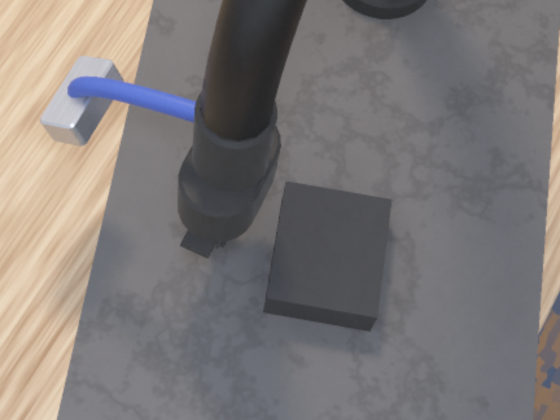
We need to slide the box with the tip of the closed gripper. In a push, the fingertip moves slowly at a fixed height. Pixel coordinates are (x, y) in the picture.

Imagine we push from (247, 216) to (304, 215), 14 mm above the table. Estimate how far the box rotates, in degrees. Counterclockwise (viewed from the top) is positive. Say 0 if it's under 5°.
-19
